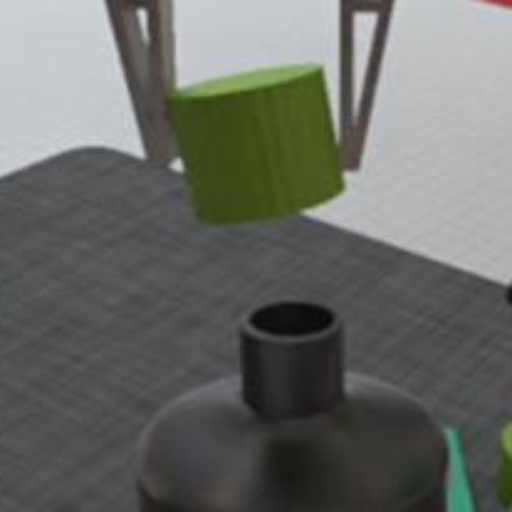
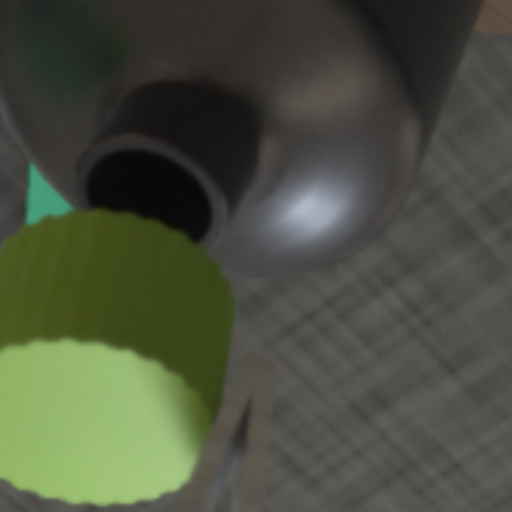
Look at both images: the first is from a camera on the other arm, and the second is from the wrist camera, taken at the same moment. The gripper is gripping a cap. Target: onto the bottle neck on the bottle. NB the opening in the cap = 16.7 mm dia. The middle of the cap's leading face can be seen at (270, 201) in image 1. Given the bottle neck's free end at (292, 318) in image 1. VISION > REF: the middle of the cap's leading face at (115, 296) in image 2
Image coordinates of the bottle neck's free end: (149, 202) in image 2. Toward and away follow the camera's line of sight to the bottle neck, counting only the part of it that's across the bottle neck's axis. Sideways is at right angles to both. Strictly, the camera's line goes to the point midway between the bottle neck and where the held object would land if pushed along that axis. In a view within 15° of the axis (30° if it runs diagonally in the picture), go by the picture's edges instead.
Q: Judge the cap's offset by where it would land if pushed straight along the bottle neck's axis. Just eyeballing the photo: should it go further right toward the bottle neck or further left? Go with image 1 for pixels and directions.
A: It should go further right.

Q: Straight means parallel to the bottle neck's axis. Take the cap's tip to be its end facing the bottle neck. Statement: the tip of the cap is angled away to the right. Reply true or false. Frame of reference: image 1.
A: true

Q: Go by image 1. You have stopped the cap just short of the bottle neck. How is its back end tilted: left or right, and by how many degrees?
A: Left, 10°

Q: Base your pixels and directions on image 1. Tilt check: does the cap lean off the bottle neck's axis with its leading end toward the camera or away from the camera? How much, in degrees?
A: Toward, 5°

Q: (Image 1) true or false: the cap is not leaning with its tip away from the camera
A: true

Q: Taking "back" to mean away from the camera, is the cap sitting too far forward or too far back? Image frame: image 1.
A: too far forward

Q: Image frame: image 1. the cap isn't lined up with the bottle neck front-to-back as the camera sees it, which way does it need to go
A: back, away from the camera
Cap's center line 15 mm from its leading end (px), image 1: (248, 96)
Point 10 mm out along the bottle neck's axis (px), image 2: (117, 254)
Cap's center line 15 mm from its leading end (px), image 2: (89, 408)
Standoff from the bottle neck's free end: 19 mm
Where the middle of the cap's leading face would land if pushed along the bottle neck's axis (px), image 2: (178, 193)
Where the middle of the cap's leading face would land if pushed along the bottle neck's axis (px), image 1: (273, 325)

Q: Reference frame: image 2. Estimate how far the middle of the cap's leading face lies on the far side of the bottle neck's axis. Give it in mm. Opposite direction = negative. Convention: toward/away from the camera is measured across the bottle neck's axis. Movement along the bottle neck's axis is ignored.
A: -3

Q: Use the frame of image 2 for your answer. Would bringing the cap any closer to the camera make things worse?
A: Yes
